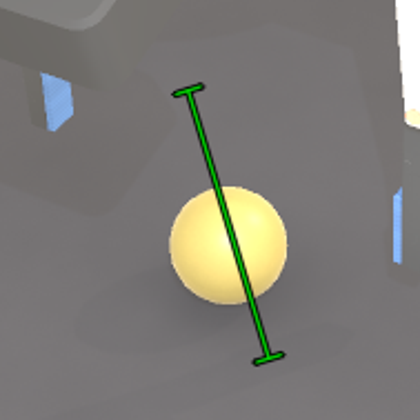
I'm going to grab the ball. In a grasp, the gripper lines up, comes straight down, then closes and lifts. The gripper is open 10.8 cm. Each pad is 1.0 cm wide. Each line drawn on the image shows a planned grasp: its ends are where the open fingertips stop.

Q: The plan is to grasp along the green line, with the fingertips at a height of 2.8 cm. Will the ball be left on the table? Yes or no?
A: Yes
